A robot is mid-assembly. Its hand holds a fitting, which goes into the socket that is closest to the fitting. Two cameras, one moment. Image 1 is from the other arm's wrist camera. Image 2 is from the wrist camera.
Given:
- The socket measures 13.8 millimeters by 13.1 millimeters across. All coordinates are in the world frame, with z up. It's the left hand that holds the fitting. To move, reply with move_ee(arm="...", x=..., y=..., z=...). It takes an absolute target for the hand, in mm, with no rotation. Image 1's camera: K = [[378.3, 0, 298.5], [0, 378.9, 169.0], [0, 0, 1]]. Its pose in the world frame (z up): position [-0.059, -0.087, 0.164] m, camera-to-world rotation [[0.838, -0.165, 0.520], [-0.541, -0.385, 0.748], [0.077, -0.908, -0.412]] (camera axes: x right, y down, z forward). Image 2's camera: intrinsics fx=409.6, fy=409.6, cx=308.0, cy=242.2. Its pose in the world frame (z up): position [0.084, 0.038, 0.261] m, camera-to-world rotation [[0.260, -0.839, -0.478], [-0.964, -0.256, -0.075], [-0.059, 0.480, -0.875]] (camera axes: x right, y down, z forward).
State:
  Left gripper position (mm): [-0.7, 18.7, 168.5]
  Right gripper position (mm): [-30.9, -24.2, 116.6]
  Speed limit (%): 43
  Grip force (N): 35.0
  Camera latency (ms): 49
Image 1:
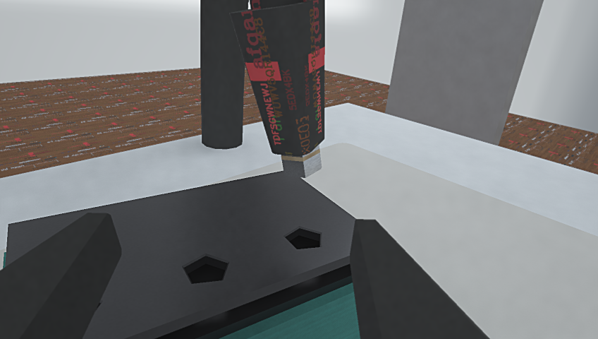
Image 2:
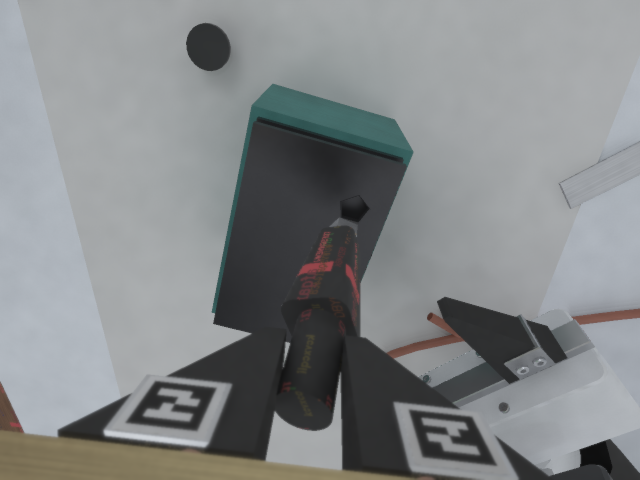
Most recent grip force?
35.0 N

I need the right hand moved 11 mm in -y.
move_ee(arm="right", x=-30.9, y=-35.2, z=116.6)

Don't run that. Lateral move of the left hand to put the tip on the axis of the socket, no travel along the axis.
move_ee(arm="left", x=-0.9, y=13.1, z=168.5)
